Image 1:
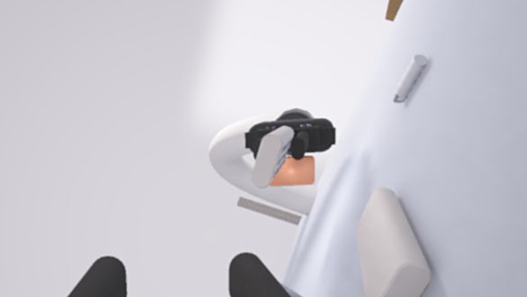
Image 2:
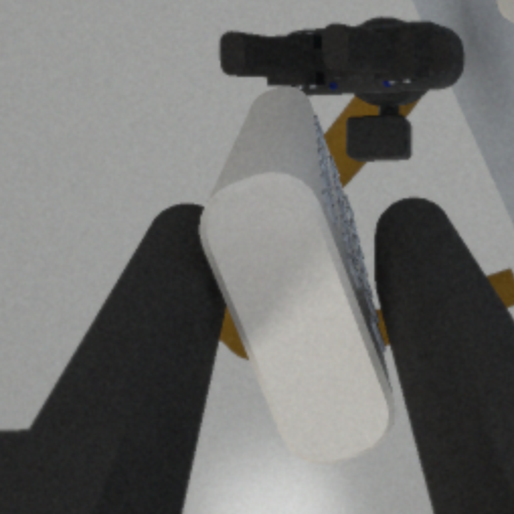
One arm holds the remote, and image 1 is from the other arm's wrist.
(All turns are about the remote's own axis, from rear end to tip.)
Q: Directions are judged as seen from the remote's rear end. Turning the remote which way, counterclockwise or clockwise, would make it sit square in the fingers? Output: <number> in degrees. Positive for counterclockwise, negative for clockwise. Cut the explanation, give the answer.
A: -19
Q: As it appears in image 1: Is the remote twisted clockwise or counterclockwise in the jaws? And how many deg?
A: Clockwise, 19°
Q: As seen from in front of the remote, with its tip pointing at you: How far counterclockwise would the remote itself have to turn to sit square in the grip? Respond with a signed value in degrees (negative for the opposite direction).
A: +19
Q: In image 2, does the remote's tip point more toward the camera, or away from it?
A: Away
